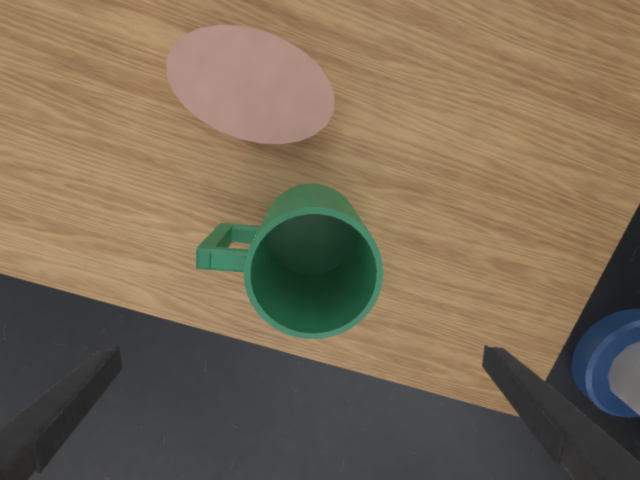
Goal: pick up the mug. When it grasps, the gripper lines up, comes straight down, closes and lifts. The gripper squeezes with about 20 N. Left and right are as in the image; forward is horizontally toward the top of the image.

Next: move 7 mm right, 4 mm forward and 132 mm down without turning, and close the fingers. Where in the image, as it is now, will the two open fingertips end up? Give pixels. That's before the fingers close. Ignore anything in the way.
(232, 228) and (399, 229)

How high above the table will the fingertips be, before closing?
63 mm

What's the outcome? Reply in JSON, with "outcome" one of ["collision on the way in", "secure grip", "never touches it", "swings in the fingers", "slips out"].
{"outcome": "secure grip"}

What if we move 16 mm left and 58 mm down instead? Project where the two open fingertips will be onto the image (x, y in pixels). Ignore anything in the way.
(144, 281) and (385, 281)

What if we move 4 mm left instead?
(103, 358) and (466, 355)

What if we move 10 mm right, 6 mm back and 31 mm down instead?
(191, 325) and (470, 324)

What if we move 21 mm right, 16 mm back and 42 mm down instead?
(232, 334) and (485, 333)

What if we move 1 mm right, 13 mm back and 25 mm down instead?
(163, 352) and (452, 350)

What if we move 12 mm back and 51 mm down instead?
(182, 314) and (426, 314)
